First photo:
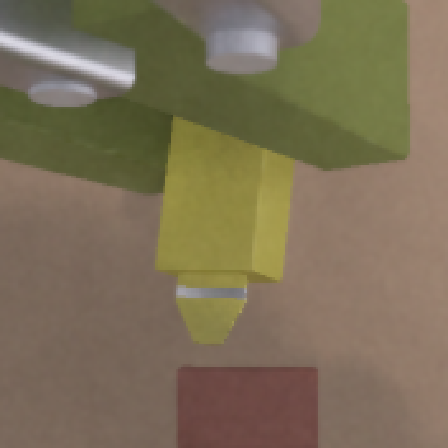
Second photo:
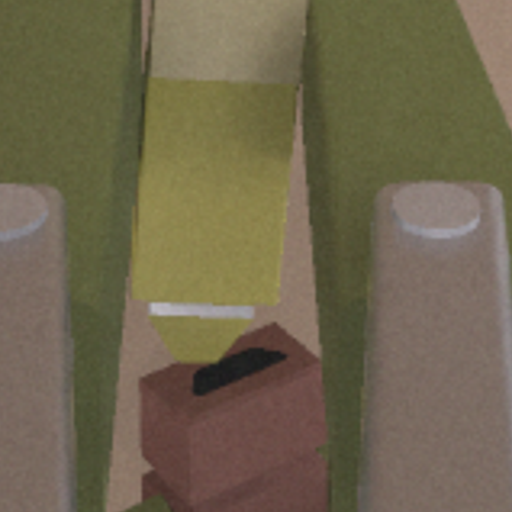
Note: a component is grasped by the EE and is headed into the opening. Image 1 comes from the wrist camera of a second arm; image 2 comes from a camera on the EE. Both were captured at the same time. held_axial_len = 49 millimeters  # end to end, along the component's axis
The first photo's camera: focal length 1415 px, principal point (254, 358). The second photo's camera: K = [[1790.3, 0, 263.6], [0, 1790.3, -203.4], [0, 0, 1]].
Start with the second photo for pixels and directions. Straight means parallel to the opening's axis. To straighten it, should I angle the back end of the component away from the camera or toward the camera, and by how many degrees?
Toward the camera, 3 degrees
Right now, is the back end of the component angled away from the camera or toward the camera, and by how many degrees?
Away from the camera, 3 degrees
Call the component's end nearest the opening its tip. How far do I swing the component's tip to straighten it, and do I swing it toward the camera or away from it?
3°, away from the camera
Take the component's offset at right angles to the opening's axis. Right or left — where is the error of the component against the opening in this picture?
Left
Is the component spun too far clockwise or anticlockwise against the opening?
clockwise
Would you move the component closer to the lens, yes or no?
No
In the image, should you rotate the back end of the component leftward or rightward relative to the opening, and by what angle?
Leftward, 5°
